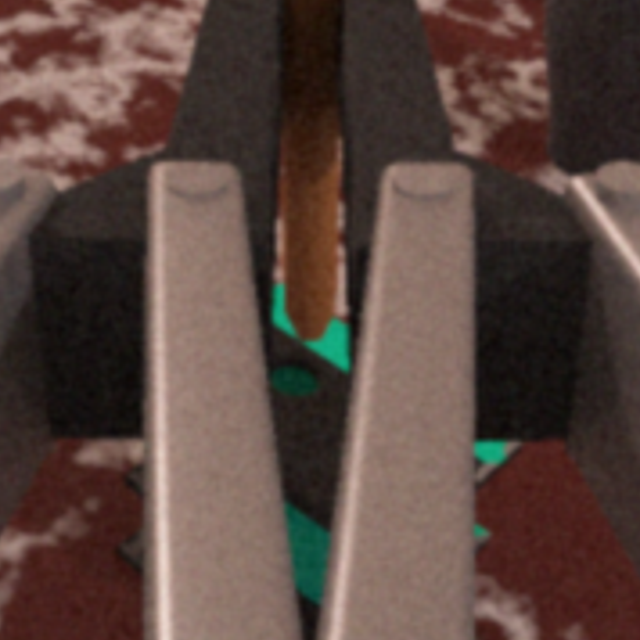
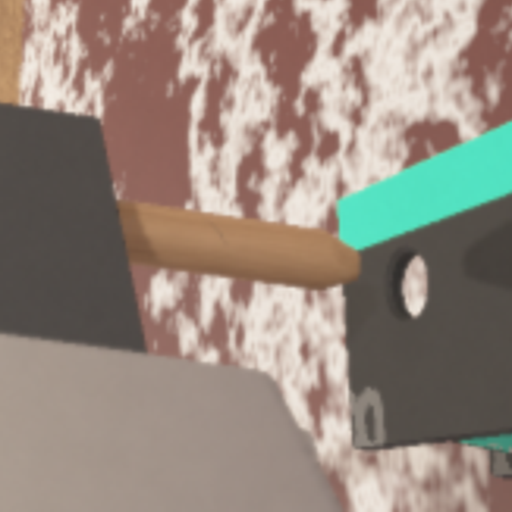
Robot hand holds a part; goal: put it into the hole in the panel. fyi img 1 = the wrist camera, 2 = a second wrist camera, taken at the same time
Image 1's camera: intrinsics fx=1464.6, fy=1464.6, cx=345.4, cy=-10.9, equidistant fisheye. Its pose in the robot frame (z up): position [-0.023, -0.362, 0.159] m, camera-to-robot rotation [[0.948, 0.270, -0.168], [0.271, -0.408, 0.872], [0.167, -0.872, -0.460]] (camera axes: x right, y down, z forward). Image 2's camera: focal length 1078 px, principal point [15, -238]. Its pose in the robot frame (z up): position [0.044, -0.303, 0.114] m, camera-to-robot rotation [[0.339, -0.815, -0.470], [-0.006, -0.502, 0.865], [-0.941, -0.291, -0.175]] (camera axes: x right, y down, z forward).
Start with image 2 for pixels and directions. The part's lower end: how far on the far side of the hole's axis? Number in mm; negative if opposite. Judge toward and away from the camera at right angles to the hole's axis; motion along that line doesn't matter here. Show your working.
Image 2: tip at [353, 264], hole at [405, 283]
Image 1: tip at [310, 333], hole at [294, 373]
Let g be the gap along the axis, d the offset away from image 2's camera, and s the offset downward in image 2
s ≈ -0.7 mm
In image 2 it looks 5.4 mm out along the axis: 0.83 g + 0.56 d = 5.4
In image 1 it looks 0.9 mm across the axis (right is positive): -0.65 d - 0.76 s = 0.9
Solving: g = 6.9 mm, d = -0.6 mm
So: -0.6
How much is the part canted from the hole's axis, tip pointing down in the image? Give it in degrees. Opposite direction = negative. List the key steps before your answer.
Tip at [353, 264]
20 mm back along its center line: [178, 239]
If it were straight, that would be at [189, 226]
The difference has a component of 15.7 px down in the image
At about 9.87 px/mm, that's 15.7 / 9.87 = 1.6 mm
Its tail end leans asin(1.6 / 20) = 5° that way, so its tip points up in the image
So: -5
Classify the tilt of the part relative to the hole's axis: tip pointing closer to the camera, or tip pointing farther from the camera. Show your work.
Tip at [353, 264]
20 mm back along its center line: [178, 239]
If it were straight, that would be at [189, 226]
The difference has a component of 11.7 px farther from the camera
At about 3.85 px/mm, that's 11.7 / 3.85 = 3.0 mm
Its tail end leans asin(3.0 / 20) = 9° that way, so its tip points closer to the camera
So: Closer
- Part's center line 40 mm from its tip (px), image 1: [311, 34]
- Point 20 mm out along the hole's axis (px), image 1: [320, 249]
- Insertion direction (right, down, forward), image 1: [-0.17, 0.87, 0.46]
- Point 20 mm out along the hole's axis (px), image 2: [244, 245]
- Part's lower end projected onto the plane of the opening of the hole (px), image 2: [408, 277]
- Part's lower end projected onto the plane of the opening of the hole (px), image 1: [301, 374]
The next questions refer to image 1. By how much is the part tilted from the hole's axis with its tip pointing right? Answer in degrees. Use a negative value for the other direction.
+9
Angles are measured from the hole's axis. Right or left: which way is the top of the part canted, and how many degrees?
Left, 9 degrees
